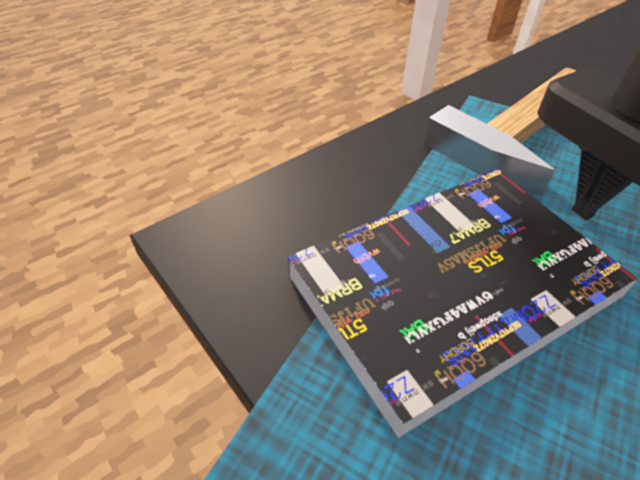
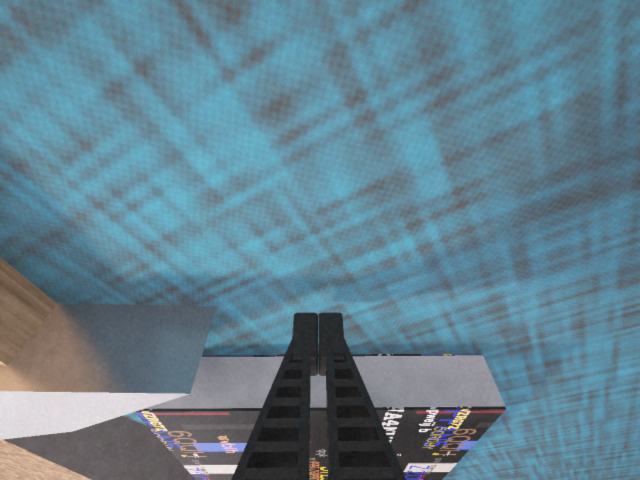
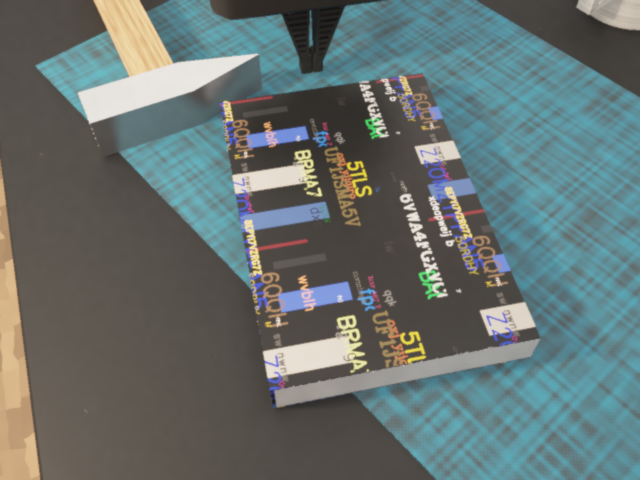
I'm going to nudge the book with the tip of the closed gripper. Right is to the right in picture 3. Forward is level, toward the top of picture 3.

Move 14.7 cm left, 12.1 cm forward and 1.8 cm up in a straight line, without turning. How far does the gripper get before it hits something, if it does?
All the way
